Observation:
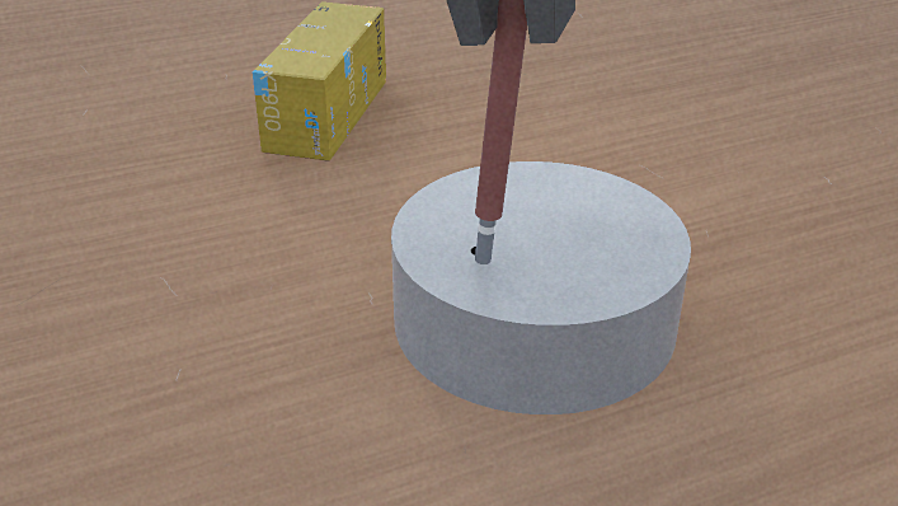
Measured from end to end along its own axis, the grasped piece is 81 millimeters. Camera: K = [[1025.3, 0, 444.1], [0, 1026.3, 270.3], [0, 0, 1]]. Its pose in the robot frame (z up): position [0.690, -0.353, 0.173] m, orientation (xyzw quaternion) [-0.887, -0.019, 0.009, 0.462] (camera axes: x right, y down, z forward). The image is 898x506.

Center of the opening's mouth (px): (479,250)
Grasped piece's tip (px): (482,260)
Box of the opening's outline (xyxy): [470, 245, 488, 256]
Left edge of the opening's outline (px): (470,250)
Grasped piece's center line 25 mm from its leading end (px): (493,174)
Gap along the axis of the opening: 0 mm
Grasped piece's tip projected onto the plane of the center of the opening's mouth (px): (482,261)
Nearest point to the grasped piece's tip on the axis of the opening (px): (479,249)
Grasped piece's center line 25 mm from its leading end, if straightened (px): (485,172)
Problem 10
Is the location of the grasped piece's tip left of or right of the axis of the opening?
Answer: Right
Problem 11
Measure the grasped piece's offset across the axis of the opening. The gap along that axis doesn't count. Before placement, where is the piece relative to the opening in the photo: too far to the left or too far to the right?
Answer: It's too far to the right.
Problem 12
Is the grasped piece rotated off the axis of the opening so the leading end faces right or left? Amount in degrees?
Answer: 4 degrees left
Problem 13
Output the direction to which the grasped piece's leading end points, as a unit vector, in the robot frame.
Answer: [-0.08, 0.02, -1.00]
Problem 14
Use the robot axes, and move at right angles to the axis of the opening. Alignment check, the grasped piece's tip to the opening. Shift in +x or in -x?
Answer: -x
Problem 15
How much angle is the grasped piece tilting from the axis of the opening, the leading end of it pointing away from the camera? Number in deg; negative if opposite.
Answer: 1
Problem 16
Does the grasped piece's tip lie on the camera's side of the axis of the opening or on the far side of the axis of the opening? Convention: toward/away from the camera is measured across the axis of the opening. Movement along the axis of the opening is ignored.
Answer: Camera's side
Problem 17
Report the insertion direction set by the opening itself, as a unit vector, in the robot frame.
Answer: [0.00, 0.00, -1.00]
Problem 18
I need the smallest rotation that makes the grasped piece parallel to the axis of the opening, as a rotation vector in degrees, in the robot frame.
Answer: [-1, -4, 0]
